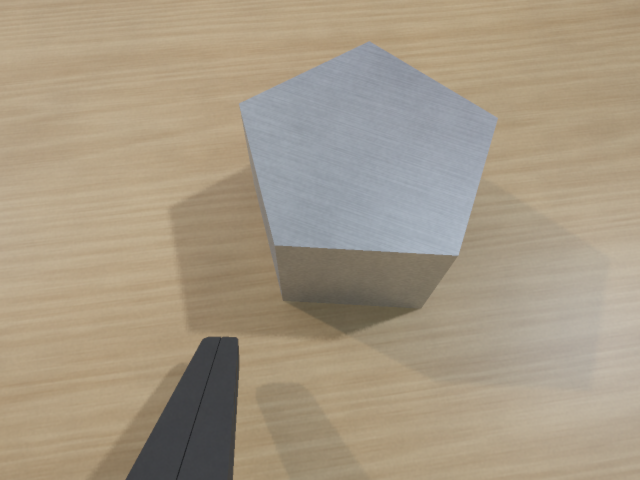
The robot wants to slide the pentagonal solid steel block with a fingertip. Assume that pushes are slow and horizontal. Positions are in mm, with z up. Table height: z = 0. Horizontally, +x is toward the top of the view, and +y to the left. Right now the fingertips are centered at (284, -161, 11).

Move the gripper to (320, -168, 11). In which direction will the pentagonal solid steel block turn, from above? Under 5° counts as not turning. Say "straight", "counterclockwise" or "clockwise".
clockwise
